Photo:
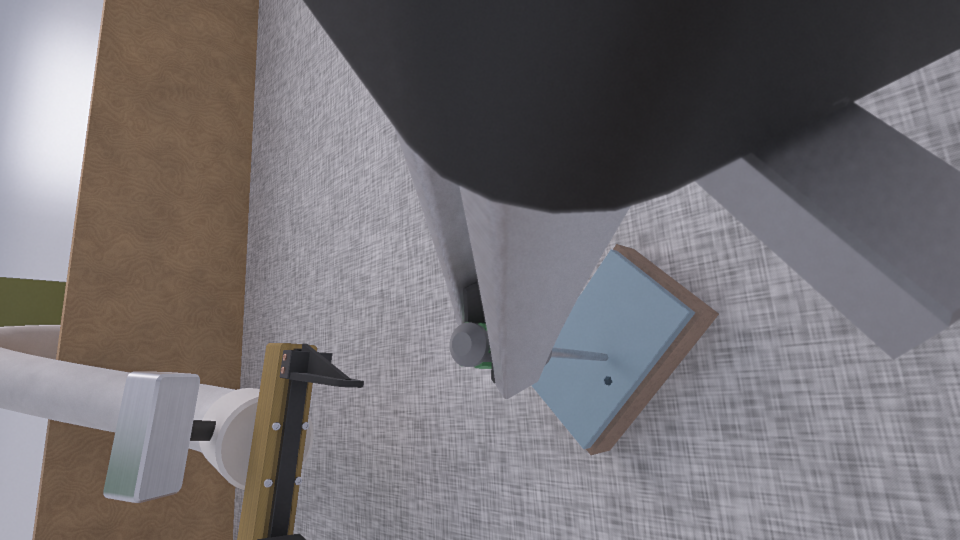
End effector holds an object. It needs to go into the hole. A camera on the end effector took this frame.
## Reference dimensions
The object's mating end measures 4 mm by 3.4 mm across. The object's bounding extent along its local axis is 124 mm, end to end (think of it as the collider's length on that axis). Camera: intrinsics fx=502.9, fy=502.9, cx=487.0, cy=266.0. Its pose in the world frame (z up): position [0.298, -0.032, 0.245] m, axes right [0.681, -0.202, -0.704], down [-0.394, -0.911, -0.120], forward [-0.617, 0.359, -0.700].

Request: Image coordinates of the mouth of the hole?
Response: (607, 380)
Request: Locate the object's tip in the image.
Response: (604, 357)
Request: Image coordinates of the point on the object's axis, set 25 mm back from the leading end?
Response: (586, 355)
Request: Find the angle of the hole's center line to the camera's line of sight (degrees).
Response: 32
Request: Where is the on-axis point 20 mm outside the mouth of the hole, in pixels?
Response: (584, 382)
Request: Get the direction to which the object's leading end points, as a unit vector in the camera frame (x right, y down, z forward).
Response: [0.52, 0.18, 0.83]
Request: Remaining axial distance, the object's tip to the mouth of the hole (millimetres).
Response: 1.7 mm
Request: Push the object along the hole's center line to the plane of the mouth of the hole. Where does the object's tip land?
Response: (606, 357)
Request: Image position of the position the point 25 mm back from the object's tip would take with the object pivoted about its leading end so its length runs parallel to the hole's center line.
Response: (575, 357)
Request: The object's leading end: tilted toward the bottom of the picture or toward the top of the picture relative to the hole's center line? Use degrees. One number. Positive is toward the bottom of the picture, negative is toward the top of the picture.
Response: 1
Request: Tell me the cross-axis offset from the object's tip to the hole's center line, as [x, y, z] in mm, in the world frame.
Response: [-3.3, -10.9, 0.0]
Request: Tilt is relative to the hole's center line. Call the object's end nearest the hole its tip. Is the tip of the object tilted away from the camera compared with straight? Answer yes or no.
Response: yes
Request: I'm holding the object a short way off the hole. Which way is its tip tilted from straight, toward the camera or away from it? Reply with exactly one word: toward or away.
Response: away
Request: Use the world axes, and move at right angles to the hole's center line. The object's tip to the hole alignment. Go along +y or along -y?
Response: -y
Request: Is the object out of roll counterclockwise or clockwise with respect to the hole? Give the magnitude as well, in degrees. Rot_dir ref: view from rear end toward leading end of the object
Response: Hard to tell from this view: probably between 23° clockwise and 10° counterclockwise. A closer look or another angle would help.
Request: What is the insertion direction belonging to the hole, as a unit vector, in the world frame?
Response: [0.00, 0.00, -1.00]
